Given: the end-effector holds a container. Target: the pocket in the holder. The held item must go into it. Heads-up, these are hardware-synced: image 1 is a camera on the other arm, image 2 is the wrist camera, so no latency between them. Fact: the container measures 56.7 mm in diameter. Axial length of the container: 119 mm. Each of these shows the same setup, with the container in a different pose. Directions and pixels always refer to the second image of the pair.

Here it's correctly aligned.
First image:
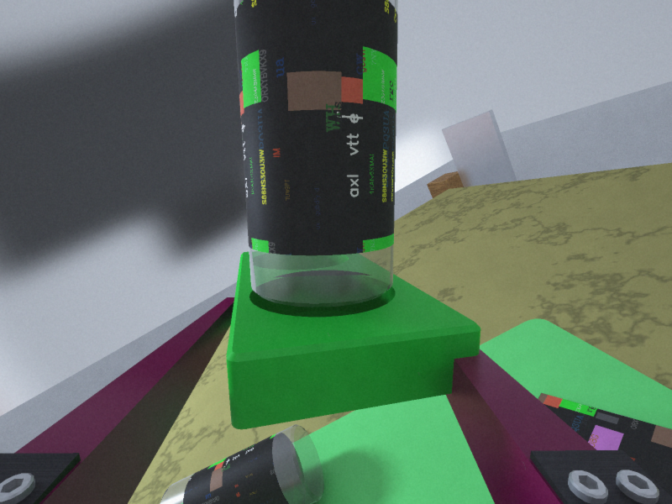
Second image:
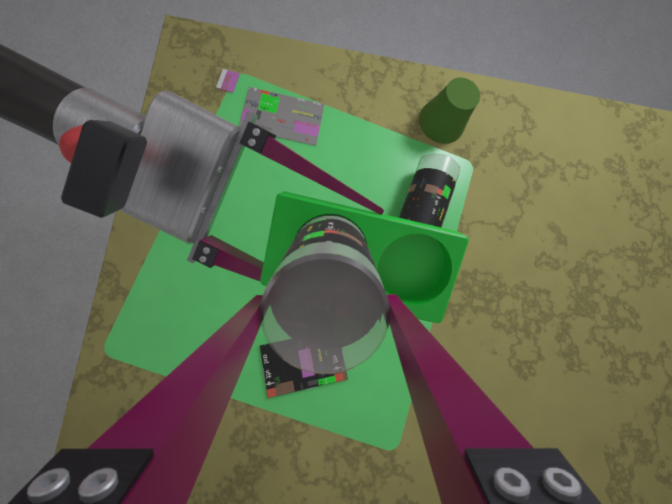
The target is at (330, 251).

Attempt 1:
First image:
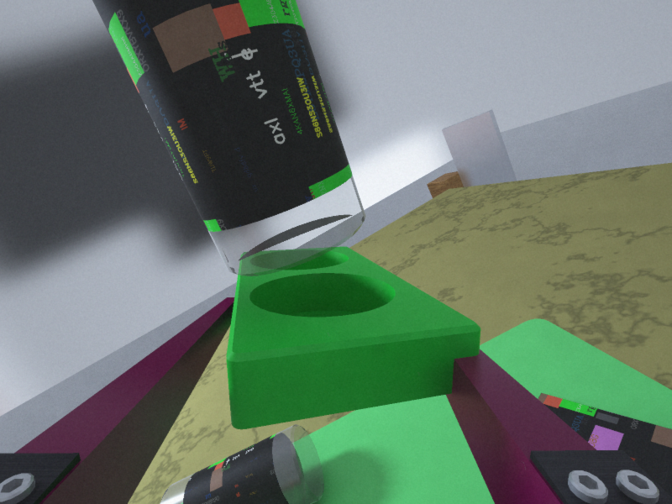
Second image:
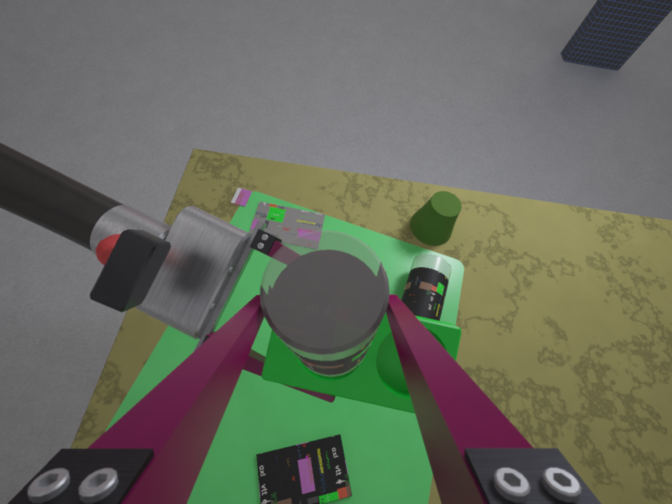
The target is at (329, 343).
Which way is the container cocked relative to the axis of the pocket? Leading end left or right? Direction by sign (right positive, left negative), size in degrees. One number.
0
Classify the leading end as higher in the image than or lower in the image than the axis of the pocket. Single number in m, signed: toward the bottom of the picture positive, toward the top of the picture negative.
-0.009
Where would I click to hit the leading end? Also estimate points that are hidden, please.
(331, 336)
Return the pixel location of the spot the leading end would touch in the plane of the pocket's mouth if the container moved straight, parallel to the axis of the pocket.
(332, 332)

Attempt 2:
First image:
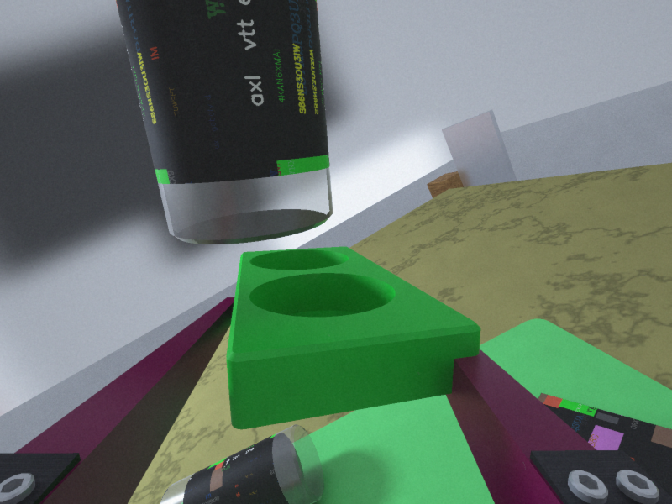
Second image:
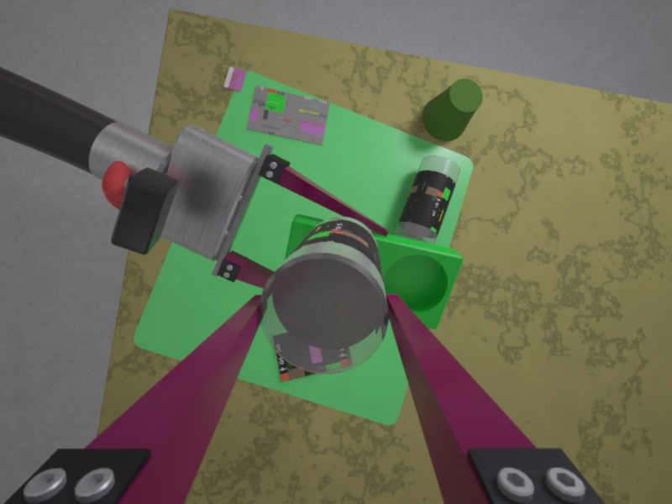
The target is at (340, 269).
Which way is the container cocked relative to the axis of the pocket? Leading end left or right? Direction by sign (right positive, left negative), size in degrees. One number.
4
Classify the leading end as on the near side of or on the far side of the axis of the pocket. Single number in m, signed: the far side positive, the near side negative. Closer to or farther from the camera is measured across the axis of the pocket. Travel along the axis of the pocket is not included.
-0.026
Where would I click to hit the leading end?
(341, 252)
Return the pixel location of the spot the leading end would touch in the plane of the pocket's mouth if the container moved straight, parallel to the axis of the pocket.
(340, 241)

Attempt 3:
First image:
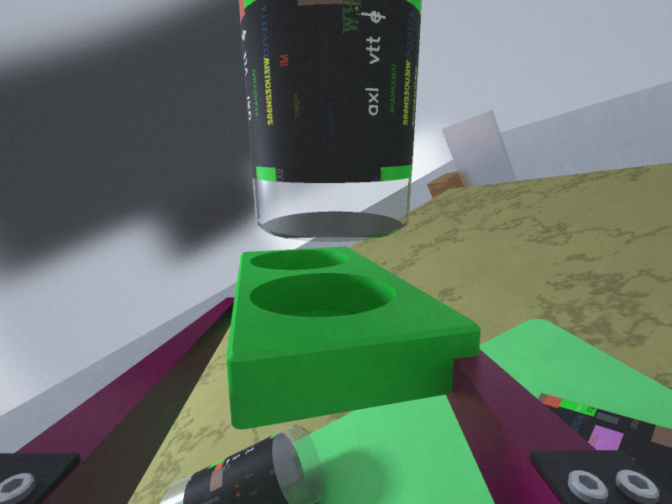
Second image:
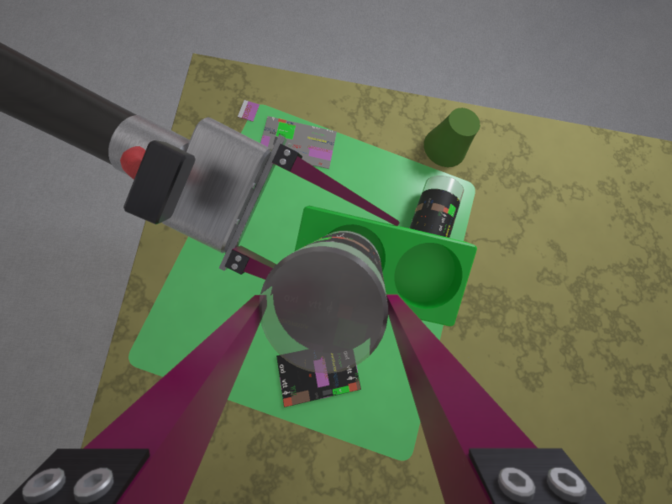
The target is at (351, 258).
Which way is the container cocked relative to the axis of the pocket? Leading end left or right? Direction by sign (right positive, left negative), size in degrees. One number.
6
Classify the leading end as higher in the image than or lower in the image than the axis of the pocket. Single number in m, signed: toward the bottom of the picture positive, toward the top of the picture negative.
0.002
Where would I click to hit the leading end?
(344, 267)
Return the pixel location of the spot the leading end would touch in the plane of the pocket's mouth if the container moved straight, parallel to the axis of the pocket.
(343, 260)

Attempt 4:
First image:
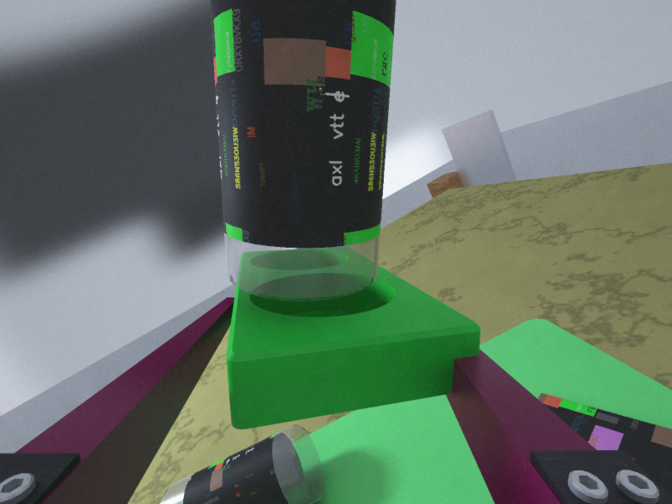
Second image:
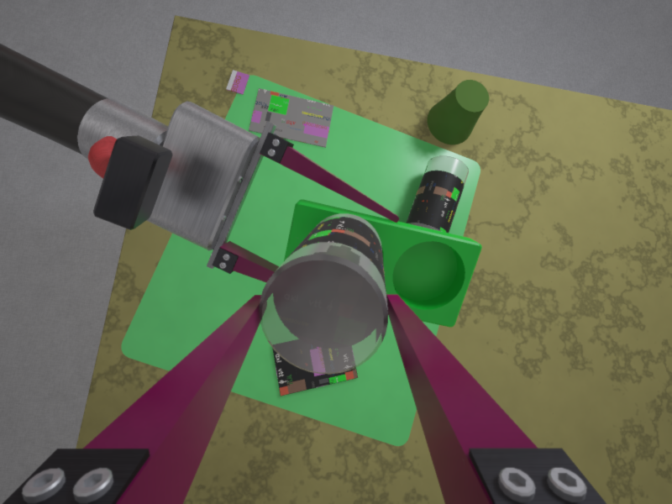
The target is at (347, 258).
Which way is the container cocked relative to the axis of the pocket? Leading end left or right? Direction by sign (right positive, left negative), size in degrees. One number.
6
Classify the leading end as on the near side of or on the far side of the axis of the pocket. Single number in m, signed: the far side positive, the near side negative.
-0.009
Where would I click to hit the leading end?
(344, 249)
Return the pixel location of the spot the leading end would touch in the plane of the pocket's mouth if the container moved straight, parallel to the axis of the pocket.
(344, 247)

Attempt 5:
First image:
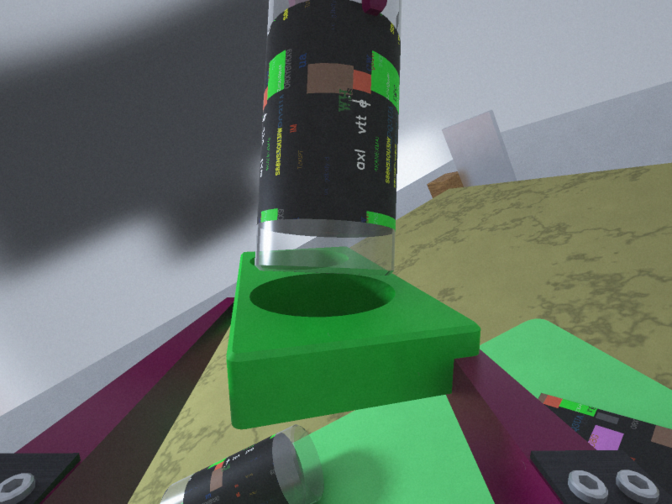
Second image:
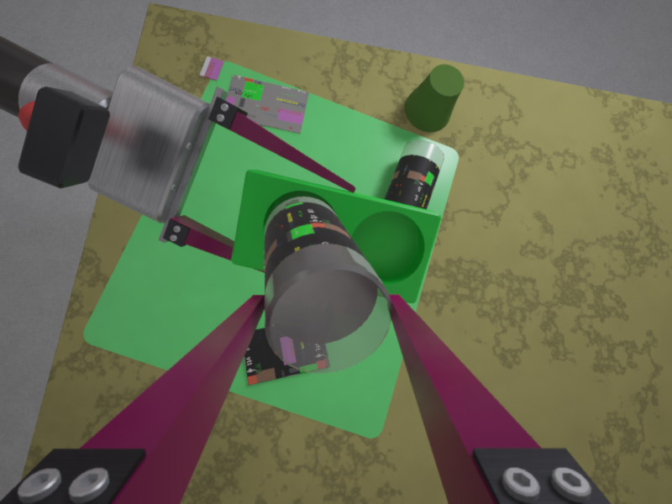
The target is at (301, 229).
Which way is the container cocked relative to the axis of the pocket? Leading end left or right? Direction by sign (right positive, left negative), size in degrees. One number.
-11
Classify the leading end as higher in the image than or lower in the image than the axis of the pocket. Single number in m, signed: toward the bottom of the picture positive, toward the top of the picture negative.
0.002
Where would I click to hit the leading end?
(302, 233)
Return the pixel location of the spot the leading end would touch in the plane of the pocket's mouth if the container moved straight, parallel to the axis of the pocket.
(303, 231)
